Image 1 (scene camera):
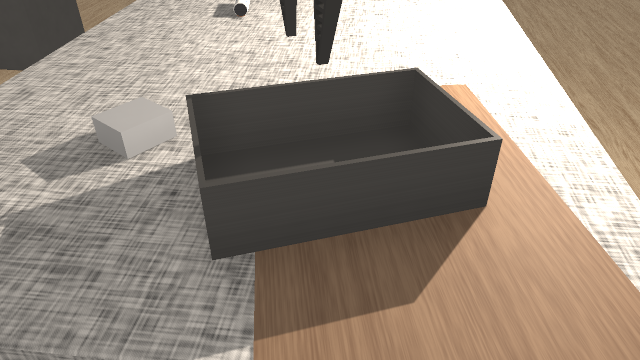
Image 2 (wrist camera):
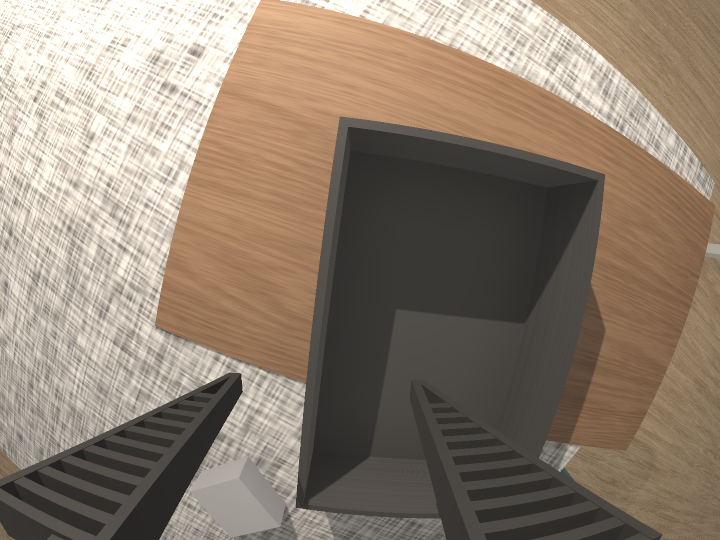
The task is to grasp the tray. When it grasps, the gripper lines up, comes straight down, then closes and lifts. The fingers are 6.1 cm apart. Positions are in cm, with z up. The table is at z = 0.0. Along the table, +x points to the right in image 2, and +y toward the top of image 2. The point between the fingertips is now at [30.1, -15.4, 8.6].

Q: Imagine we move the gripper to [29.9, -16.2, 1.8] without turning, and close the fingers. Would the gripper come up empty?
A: No.

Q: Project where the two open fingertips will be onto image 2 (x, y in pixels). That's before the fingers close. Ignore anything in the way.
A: [276, 343] and [389, 346]
